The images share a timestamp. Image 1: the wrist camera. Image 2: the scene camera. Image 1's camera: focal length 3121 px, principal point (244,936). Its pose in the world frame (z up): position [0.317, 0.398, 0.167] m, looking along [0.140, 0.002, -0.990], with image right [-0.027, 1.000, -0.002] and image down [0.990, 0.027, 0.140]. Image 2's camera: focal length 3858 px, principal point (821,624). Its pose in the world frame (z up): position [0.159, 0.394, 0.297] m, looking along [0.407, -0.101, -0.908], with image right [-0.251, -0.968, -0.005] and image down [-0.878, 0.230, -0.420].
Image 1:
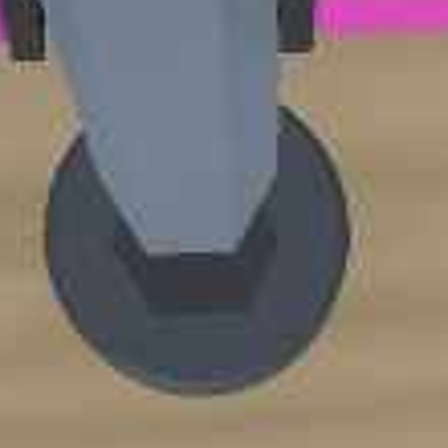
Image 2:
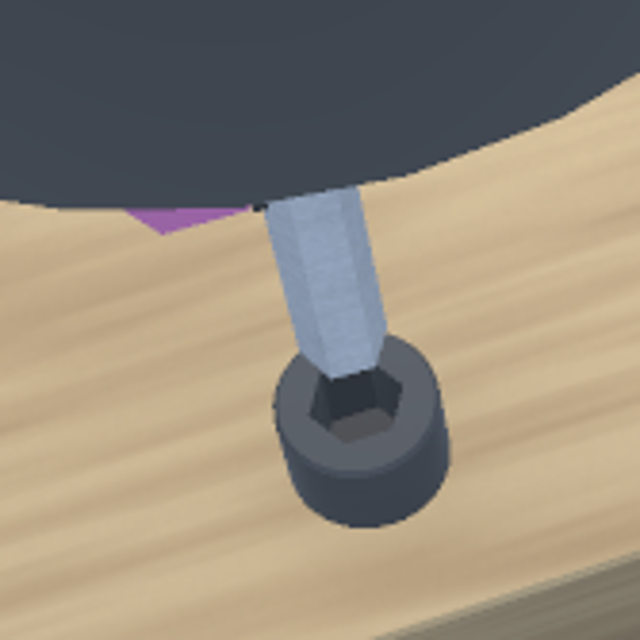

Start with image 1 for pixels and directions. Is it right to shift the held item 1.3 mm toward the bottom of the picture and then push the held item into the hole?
Not yet. Swing the held item's upper end 2° toward the bottom of the picture, pivoting on its leading end. Twist it 2° anticlockwise, as seen from its upper end. Then make that move, and slide it straight in.
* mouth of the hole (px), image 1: (196,234)
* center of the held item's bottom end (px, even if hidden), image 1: (188,176)
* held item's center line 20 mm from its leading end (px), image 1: (174,87)
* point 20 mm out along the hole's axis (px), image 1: (186,189)
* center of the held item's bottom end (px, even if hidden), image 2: (343,341)
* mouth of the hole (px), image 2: (356,400)
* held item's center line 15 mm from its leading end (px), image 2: (321,246)
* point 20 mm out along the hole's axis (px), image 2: (324,270)
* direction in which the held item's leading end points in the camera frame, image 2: [-0.01, 0.38, 0.92]
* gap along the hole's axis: 11.6 mm
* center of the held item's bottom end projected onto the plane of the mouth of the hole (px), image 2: (361,414)
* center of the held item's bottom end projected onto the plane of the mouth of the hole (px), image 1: (193,204)
